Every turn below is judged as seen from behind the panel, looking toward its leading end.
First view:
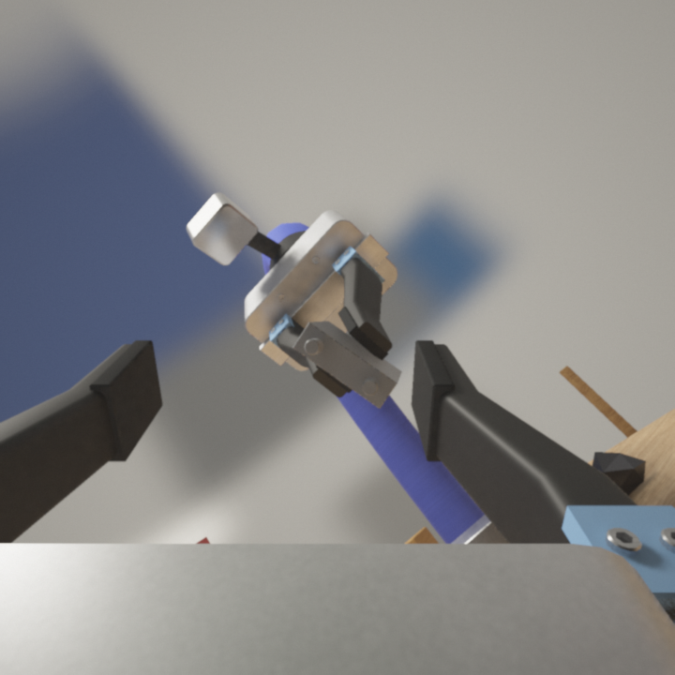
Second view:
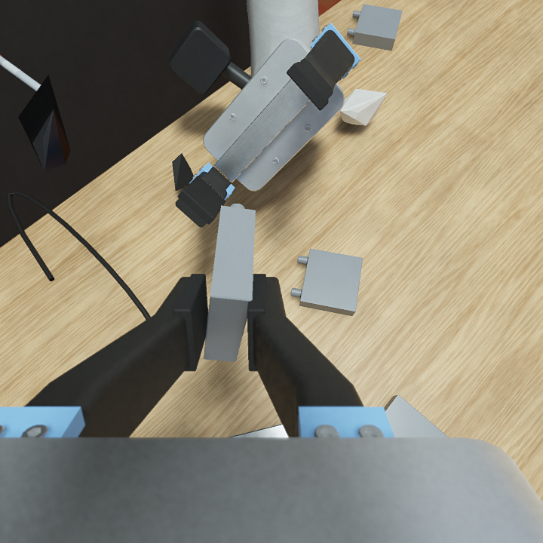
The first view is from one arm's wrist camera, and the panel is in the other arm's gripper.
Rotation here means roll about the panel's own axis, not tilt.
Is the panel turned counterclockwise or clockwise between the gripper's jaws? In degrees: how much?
clockwise, 11 degrees
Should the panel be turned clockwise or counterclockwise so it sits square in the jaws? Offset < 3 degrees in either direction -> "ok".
counterclockwise
